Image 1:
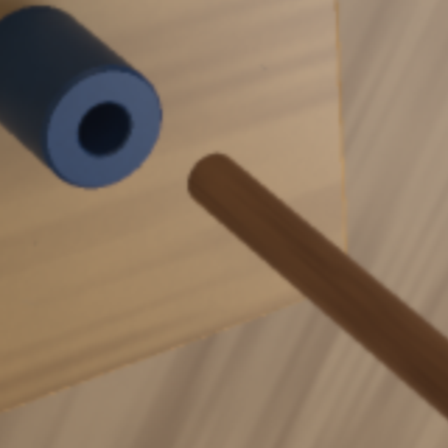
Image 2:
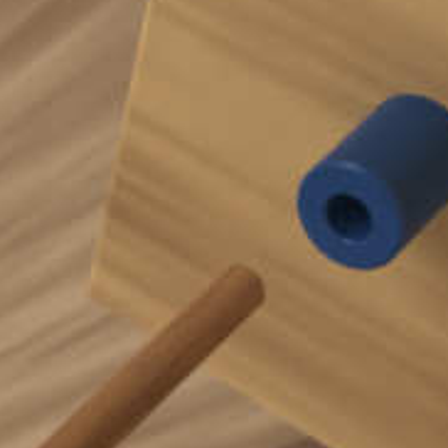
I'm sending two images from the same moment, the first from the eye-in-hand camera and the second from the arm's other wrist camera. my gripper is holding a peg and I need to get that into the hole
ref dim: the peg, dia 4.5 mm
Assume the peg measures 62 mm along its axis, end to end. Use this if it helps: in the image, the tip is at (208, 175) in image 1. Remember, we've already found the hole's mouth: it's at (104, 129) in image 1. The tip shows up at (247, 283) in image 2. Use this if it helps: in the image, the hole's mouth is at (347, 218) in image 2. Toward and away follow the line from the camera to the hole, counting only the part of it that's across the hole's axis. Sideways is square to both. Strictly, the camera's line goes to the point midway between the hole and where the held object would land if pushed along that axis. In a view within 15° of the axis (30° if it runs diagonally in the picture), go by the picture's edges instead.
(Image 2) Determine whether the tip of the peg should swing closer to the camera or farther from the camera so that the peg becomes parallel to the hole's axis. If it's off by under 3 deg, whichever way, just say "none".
none
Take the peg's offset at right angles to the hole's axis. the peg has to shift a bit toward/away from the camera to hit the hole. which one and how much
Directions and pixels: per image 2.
toward, 1.8 mm
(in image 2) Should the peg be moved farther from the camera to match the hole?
No
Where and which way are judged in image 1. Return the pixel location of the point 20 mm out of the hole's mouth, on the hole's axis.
(232, 241)
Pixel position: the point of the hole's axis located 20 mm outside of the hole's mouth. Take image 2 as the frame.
(224, 339)
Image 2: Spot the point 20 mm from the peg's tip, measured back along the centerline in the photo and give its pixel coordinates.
(114, 411)
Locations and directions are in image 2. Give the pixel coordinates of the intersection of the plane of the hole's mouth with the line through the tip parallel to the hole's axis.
(320, 212)
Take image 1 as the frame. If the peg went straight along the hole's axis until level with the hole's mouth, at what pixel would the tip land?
(132, 111)
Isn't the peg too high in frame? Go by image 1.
Yes
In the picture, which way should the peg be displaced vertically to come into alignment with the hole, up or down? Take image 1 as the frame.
Down
